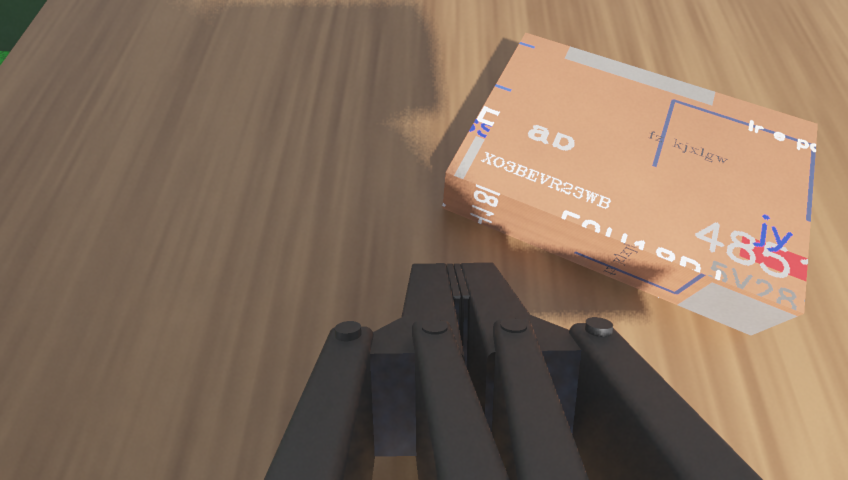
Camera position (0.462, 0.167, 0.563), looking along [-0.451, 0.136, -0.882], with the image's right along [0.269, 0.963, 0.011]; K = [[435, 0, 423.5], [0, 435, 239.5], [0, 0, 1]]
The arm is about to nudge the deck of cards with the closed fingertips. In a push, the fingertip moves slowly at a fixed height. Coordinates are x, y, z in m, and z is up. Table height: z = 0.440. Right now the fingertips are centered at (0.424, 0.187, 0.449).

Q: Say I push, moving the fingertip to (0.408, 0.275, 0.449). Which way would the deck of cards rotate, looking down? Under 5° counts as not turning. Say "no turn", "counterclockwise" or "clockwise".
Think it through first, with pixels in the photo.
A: The push goes from (452, 299) to (702, 185).
In the photo, it goes mostly right.
The center of mass is at (625, 167).
The push's line passes below the center of mass.
Pushing right, below the center of mass, turns it counterclockwise.
Answer: counterclockwise

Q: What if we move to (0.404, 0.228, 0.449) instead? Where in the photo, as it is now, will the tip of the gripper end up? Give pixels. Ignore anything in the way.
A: (561, 206)
